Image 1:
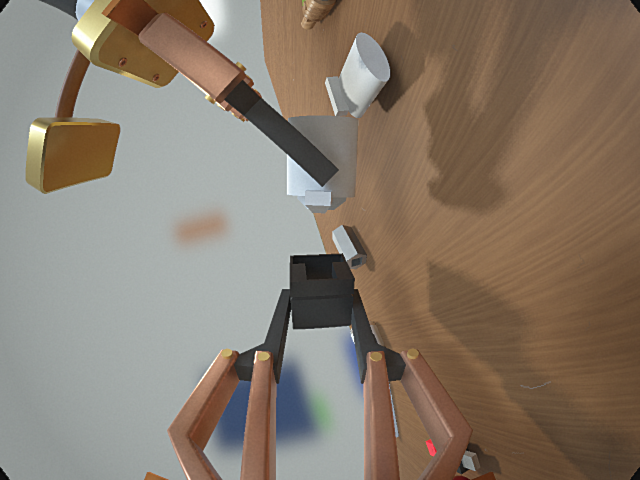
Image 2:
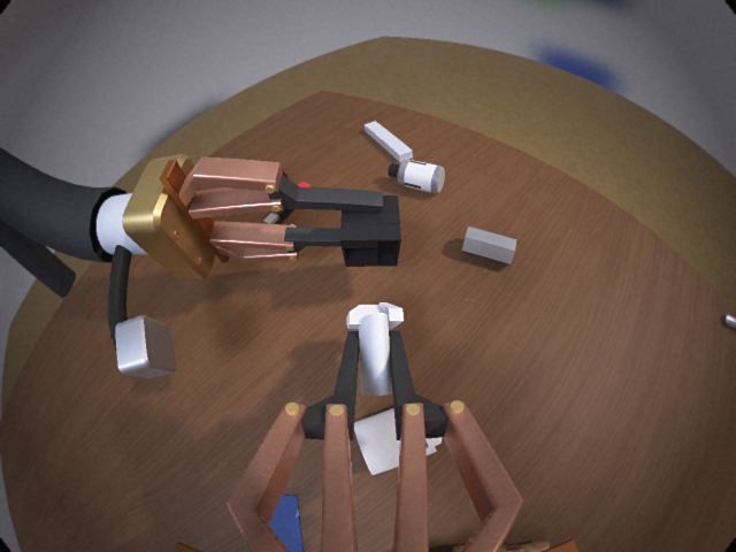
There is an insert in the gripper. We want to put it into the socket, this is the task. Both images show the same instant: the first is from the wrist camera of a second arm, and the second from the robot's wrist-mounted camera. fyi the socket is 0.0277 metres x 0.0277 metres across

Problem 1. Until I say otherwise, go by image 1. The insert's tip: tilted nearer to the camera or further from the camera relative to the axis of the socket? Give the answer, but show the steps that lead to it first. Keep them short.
If it were straight, the insert would be seen about 77° from end-on
It's seen about 79° from end-on
Its rear end leans 79 - 77 = 2° further from the camera, so its tip points nearer to the camera
So: nearer
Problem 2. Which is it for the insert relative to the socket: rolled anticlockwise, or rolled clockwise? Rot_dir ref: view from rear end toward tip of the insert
clockwise
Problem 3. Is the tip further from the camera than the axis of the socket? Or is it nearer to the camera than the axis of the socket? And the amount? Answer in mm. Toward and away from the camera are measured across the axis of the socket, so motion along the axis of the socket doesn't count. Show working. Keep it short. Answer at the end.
Image 1: tip at (320, 210), socket at (319, 266)
Image 2: tip at (371, 306), socket at (371, 254)
Let g be the gap along the axis, d the offset away from image 1's camera, and s the offset to the right in image 1
s ≈ 0.5 mm
In image 1 it looks 26.3 mm out along the axis: 0.9 g + 0.44 d = 26.3
In image 2 it looks 0.1 mm across the axis (right is positive): 1.0 d - 0.09 s = 0.1
Solving: g = 29.2 mm, d = 0.1 mm
So: 0.1 mm further
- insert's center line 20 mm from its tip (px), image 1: (321, 168)
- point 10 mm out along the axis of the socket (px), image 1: (319, 248)
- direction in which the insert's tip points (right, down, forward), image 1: [-0.03, 0.95, 0.31]
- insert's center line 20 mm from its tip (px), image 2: (373, 345)
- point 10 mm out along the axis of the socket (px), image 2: (371, 271)
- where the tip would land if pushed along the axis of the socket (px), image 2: (371, 254)
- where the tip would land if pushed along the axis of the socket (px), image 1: (320, 265)
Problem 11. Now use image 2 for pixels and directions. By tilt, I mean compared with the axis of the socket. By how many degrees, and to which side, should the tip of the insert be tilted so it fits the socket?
2° to the right
